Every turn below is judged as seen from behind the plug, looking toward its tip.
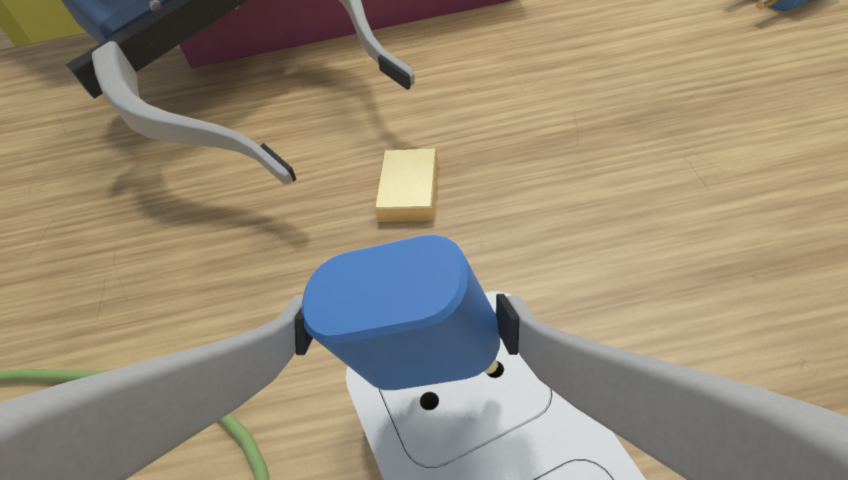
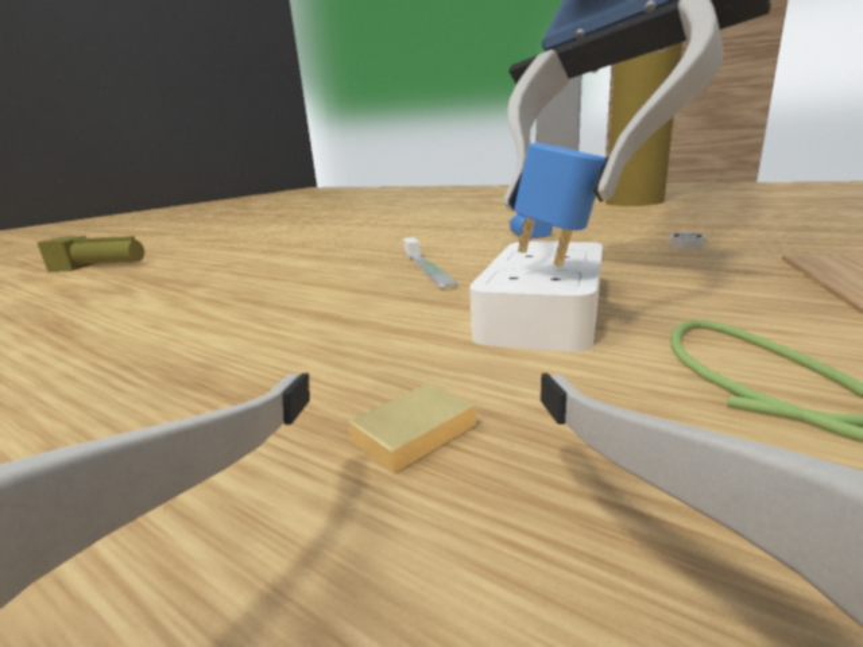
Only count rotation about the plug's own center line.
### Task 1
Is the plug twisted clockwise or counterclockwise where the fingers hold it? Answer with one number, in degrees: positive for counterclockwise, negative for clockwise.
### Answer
2
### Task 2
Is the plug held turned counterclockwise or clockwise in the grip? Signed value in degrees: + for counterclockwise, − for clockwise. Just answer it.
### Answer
2
